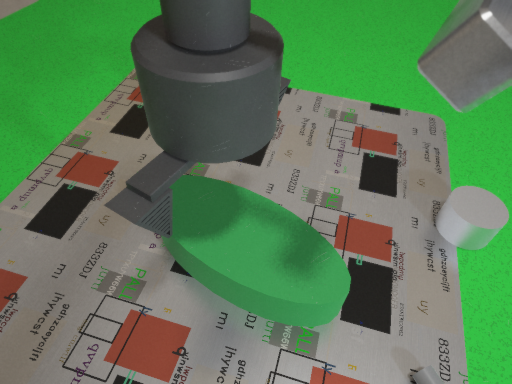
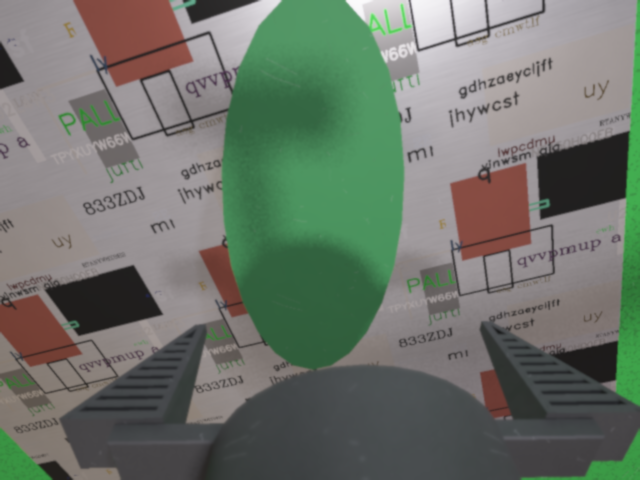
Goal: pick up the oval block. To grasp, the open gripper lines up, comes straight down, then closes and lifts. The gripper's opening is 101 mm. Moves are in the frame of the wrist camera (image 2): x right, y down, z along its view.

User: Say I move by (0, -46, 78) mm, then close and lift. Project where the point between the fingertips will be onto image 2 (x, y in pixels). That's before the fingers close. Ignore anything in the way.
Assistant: (335, 214)

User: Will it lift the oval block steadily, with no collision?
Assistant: No.
